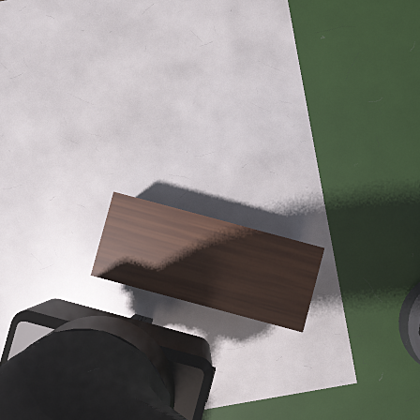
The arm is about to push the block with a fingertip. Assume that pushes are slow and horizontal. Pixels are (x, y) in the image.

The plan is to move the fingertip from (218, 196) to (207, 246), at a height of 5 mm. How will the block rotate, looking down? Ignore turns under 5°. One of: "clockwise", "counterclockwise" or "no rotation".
no rotation
